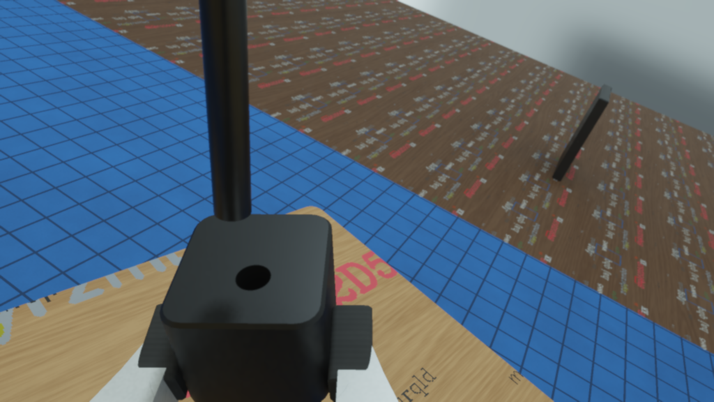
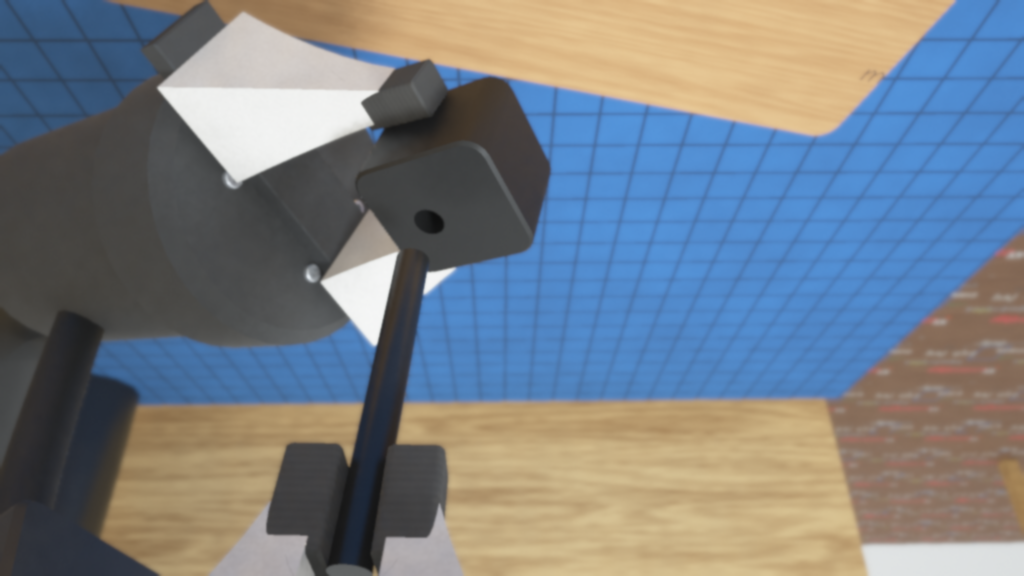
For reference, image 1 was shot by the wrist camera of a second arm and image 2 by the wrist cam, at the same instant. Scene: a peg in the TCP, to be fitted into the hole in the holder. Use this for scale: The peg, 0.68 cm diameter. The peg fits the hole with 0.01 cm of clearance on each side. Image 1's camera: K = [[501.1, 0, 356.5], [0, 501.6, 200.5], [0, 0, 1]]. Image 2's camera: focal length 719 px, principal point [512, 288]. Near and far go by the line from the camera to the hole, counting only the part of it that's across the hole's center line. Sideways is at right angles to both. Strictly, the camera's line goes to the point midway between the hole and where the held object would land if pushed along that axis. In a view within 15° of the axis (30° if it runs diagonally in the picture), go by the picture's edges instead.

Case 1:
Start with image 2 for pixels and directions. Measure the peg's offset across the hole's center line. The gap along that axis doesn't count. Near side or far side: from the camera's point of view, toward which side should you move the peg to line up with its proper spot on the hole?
Far side
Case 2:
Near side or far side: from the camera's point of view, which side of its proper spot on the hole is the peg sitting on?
Near side
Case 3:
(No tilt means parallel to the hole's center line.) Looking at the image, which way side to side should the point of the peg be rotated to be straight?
Right
